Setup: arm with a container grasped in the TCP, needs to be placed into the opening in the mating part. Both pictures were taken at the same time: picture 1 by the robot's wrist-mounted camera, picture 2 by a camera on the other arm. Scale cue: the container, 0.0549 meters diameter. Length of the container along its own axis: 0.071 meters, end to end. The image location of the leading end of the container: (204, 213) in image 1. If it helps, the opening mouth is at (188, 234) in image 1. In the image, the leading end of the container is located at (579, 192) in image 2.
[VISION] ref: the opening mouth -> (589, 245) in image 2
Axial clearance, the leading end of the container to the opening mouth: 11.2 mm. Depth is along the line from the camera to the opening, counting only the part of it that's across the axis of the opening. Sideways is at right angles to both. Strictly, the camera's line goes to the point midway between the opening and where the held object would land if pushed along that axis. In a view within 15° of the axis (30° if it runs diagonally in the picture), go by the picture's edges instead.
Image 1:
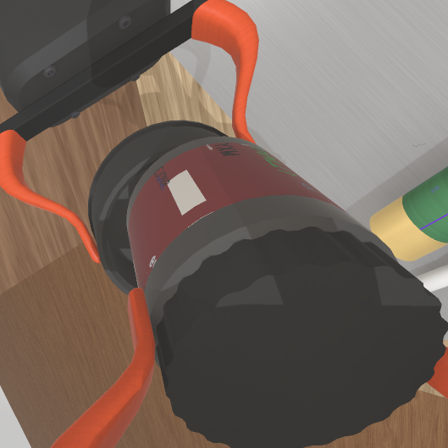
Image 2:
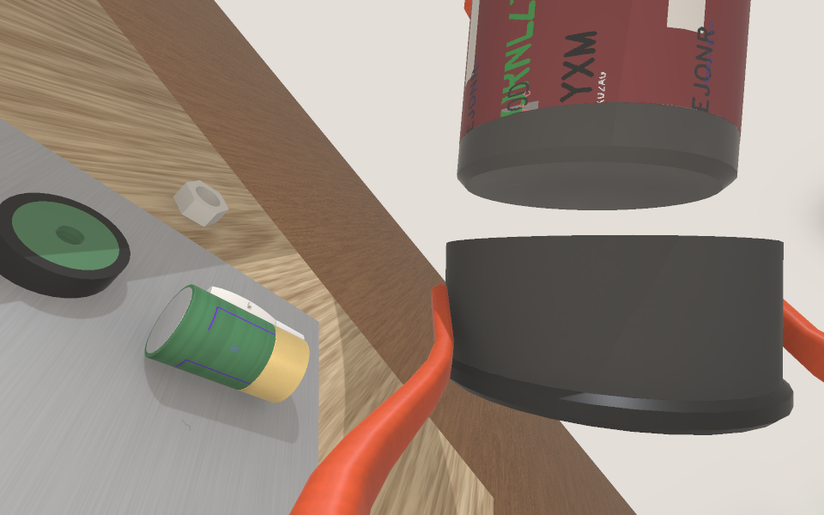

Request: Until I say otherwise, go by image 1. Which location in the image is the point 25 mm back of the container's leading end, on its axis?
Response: (226, 250)
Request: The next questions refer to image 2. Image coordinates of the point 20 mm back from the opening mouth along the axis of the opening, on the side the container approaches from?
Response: (590, 166)
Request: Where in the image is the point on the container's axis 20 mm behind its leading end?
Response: (586, 103)
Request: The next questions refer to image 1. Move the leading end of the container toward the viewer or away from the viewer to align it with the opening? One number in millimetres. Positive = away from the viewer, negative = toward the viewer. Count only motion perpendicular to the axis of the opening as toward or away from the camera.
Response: 10.5
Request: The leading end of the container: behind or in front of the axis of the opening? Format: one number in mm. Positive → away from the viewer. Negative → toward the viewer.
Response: -10.5
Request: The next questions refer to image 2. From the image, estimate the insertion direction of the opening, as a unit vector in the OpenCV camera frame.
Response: [-0.02, 1.00, -0.01]
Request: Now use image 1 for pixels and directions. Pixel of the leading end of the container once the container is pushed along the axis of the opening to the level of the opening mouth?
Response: (194, 201)
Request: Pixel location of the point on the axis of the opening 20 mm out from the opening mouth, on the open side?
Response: (204, 260)
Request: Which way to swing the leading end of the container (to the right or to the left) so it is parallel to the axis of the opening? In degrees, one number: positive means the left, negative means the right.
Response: 4
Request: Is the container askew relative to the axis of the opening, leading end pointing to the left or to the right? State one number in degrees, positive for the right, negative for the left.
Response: 4
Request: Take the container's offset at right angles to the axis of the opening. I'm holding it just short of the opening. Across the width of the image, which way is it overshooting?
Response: To the right.
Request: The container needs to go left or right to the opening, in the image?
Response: Left
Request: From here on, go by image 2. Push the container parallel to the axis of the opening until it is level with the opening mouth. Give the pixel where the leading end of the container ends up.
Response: (578, 242)
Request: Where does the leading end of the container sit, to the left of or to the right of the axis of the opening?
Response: Left
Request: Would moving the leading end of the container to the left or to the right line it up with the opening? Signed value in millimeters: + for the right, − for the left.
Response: 2.3
